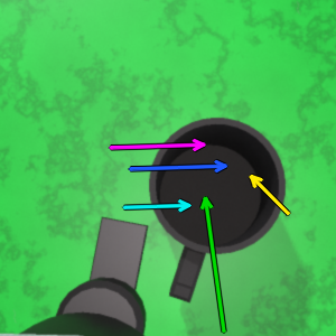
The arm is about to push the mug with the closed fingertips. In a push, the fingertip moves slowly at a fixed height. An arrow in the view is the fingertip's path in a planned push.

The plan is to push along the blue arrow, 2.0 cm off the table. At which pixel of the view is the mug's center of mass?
[209, 201]

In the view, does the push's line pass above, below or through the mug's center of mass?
Above it

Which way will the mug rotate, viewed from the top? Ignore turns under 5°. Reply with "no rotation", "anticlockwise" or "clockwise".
clockwise
